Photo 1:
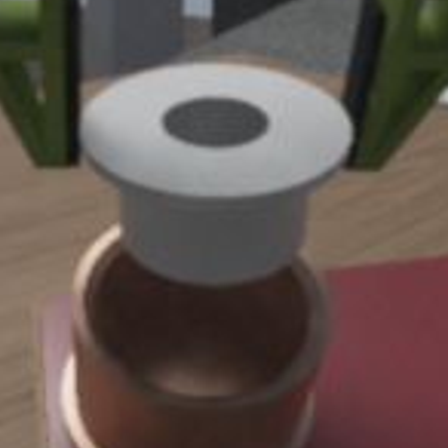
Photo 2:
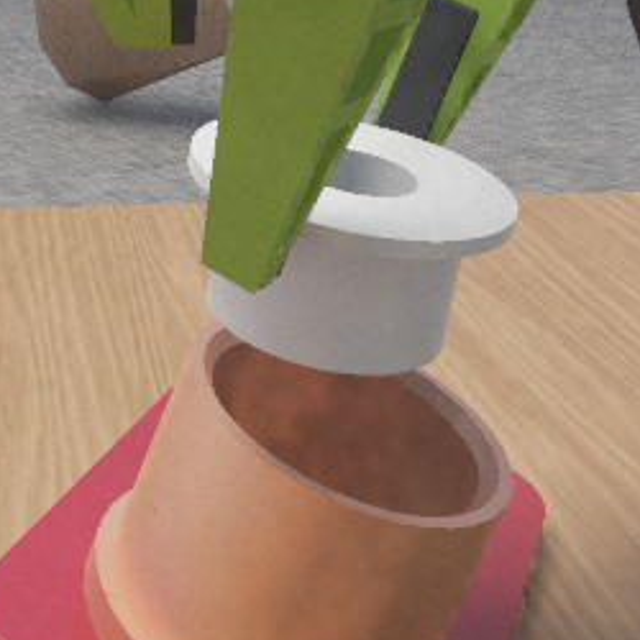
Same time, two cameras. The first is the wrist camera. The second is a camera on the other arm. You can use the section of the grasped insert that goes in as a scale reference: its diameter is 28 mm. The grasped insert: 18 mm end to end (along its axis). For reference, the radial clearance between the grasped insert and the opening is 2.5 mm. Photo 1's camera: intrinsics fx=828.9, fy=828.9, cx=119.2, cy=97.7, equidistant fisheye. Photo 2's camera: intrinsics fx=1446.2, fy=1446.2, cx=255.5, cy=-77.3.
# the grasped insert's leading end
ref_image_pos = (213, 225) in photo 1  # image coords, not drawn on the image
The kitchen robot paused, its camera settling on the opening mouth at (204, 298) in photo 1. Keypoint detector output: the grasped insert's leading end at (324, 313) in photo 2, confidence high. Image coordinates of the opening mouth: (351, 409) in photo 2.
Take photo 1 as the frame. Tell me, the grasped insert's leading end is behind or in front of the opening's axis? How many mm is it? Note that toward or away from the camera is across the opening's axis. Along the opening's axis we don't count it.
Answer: behind, 7.5 mm

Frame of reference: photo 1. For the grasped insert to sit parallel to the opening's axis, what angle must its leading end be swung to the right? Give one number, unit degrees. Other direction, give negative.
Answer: -5

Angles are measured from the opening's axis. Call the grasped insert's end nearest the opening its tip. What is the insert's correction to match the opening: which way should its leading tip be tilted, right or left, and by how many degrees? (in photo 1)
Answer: Left, 5 degrees

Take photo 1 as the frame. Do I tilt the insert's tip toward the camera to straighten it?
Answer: No.

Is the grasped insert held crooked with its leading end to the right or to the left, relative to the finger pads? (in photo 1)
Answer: right
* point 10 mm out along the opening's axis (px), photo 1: (211, 253)
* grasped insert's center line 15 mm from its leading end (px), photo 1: (215, 137)
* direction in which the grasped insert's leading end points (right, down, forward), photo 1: [0.04, 0.89, 0.45]
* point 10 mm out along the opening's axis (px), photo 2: (384, 334)
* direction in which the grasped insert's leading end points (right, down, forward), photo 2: [-0.18, 0.97, 0.17]
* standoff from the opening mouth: 8.1 mm
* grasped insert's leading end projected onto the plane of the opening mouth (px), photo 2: (299, 373)
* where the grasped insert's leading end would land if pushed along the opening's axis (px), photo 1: (207, 261)

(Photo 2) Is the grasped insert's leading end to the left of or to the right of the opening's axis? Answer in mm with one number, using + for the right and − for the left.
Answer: -7.1

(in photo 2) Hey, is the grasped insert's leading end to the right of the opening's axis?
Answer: no
